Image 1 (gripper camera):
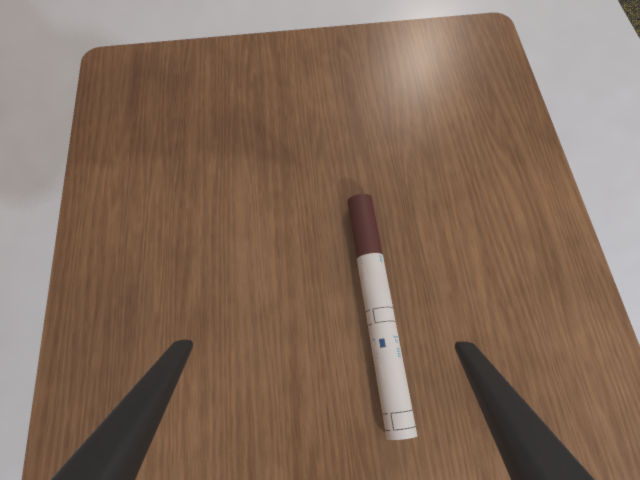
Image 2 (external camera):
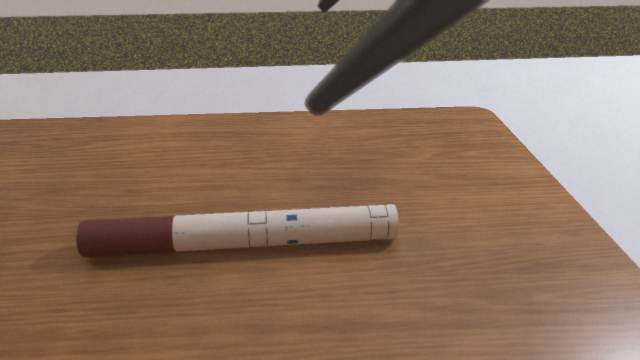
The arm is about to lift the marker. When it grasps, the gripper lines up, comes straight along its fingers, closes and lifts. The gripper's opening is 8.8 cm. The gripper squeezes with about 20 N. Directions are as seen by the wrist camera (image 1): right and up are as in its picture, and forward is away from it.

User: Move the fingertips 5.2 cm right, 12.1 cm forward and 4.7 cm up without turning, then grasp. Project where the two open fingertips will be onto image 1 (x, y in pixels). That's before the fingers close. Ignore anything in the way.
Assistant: (334, 221) and (472, 222)

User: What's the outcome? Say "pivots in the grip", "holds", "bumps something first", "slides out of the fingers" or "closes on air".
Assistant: holds

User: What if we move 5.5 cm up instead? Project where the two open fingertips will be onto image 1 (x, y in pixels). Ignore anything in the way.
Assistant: (193, 181) and (454, 182)

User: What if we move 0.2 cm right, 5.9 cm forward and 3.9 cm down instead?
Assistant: (235, 393) and (417, 394)
